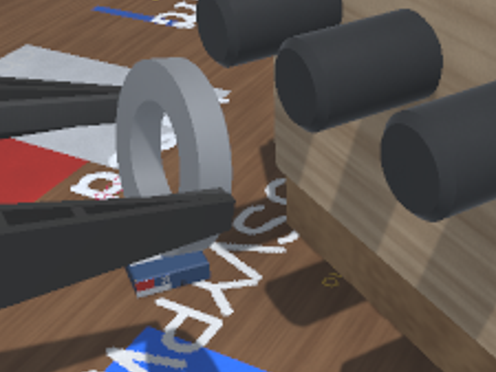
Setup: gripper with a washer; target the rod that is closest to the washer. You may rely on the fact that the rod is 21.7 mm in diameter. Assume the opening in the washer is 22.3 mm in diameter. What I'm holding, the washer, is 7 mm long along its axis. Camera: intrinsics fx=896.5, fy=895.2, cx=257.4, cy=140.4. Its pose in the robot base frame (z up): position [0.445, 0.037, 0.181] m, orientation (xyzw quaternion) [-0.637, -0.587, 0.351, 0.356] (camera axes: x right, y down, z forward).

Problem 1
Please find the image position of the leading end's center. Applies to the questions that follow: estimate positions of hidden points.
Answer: (184, 154)
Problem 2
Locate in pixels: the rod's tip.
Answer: (294, 87)
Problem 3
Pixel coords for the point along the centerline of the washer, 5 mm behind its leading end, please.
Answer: (161, 157)
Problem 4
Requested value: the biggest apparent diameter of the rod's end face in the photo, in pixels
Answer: 80 px
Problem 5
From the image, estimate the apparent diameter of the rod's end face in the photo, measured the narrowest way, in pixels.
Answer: 37 px
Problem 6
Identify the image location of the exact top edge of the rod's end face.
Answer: (283, 49)
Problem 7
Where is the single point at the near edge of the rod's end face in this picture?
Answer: (313, 81)
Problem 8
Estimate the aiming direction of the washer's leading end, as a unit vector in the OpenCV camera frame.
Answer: [0.86, -0.10, 0.51]
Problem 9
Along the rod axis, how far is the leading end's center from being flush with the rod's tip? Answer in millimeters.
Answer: 32.5 mm
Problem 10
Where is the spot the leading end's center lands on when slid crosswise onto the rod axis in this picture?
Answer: (158, 126)
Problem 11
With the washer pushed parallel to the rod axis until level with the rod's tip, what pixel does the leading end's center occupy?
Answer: (325, 111)
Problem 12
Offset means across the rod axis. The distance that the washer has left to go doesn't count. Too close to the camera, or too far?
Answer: Too close.
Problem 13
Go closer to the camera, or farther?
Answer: Farther.
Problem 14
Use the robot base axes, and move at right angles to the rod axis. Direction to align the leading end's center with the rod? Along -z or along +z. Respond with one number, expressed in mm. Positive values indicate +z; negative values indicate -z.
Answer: 0.4
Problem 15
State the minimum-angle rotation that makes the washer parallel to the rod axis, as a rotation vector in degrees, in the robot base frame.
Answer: [10, 5, 0]
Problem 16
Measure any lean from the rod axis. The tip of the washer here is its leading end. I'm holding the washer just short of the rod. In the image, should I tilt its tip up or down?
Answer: Up
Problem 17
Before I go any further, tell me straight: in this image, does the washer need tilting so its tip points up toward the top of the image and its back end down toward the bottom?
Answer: Yes
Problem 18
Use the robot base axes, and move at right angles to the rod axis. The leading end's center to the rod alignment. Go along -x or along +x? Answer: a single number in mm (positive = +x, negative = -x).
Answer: -11.0
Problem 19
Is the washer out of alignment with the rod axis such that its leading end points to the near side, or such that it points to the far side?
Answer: Far side
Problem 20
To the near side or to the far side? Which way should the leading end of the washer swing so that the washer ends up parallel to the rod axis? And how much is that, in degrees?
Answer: Near side, 6 degrees
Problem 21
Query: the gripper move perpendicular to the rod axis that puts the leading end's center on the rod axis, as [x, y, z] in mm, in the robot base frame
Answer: [-11.0, -5.3, 0.4]
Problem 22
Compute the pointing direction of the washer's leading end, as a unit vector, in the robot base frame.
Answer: [-0.43, 0.88, -0.19]
